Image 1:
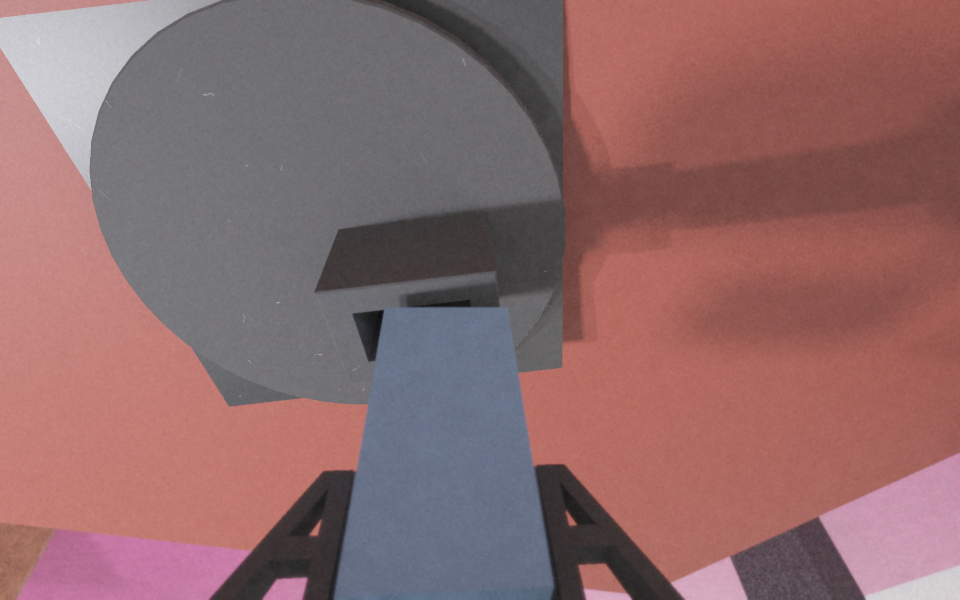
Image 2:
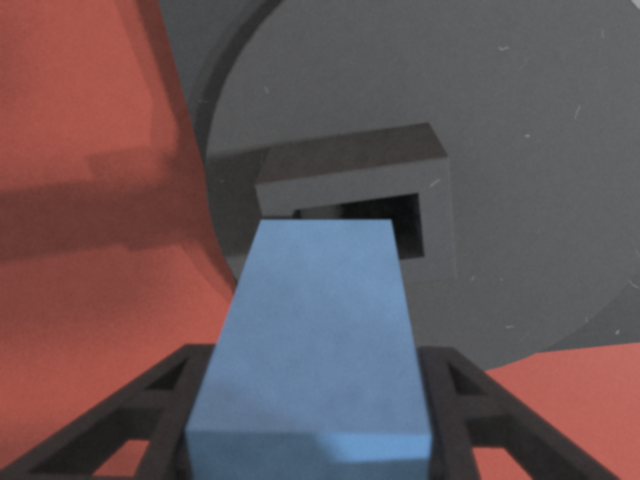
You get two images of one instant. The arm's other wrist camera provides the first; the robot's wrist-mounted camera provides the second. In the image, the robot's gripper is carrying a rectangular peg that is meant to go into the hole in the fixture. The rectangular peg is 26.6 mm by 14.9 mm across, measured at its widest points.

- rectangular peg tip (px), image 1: (446, 333)
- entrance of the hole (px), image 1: (417, 332)
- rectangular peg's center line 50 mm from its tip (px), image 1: (446, 560)
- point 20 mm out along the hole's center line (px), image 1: (412, 396)
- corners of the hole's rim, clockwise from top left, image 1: (351, 313), (470, 299), (477, 349), (368, 361)
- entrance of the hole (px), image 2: (358, 234)
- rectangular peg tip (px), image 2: (326, 252)
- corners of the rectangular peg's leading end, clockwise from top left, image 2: (261, 220), (390, 220), (388, 283), (265, 282)
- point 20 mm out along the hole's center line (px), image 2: (361, 281)
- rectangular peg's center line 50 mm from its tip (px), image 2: (312, 432)
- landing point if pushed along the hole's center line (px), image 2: (326, 244)
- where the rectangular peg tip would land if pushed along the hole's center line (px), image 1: (446, 323)
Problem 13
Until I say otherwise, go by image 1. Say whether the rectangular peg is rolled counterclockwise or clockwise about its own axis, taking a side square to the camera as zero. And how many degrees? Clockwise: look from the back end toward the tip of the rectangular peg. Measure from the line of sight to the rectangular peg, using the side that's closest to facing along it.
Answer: 0.0 degrees
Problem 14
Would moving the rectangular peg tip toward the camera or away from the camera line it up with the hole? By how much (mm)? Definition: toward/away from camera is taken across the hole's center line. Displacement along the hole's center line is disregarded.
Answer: away, 2.9 mm
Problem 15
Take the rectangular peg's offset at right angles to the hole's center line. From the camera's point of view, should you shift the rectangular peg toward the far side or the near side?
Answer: The far side
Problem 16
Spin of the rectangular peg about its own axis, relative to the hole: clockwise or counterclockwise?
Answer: clockwise
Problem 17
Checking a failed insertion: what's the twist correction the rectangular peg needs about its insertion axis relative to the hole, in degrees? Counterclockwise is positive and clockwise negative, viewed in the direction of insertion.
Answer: 8.5°
